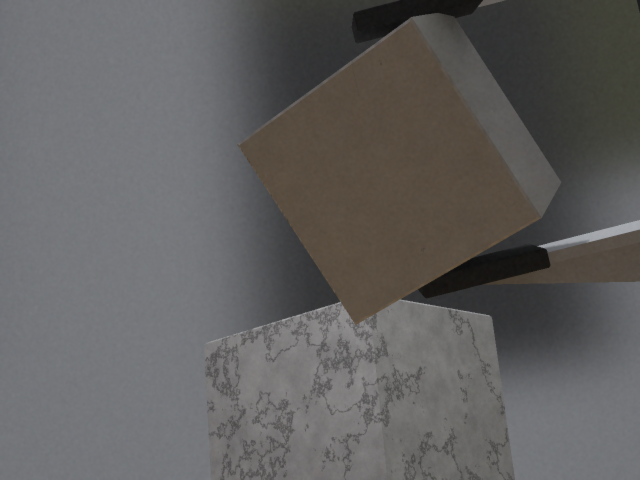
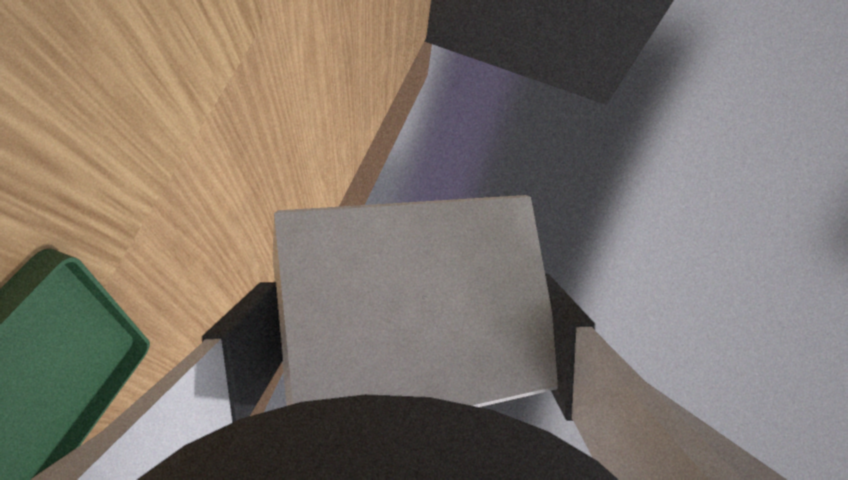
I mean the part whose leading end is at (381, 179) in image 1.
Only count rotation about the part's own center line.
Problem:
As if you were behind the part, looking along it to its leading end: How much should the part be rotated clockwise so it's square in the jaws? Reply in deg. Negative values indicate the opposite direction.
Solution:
-18
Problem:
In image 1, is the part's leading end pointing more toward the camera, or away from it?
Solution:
Toward
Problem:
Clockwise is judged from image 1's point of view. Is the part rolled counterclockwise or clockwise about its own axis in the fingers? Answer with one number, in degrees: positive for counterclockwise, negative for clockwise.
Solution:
18
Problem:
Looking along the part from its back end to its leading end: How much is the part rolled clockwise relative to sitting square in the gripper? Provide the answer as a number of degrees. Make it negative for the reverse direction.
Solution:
18
